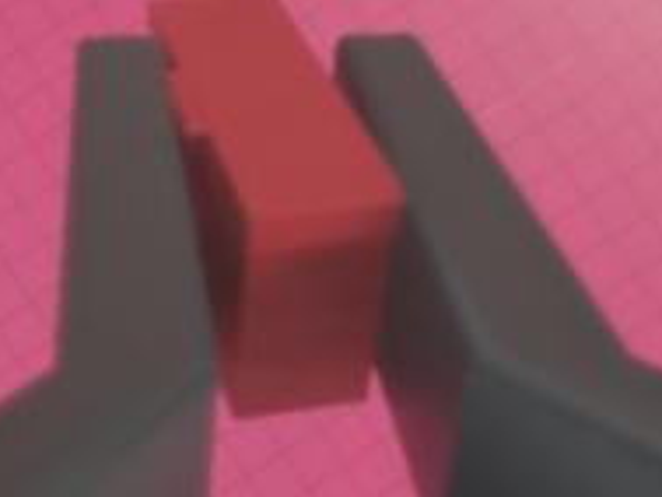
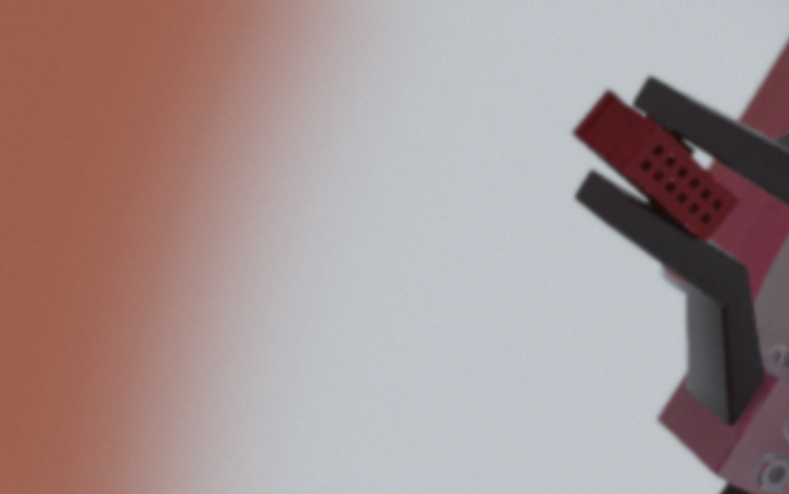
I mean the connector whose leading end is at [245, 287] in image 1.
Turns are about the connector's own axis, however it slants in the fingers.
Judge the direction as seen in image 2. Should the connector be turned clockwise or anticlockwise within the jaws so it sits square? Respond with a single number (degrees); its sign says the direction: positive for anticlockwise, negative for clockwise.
9
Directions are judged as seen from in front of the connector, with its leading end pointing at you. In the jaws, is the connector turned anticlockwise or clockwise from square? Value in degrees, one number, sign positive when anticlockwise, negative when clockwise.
-9
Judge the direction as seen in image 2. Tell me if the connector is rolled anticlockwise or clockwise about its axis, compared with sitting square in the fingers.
Clockwise
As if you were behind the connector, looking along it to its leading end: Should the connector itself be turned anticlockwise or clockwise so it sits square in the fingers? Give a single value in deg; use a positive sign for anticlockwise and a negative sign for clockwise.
-9
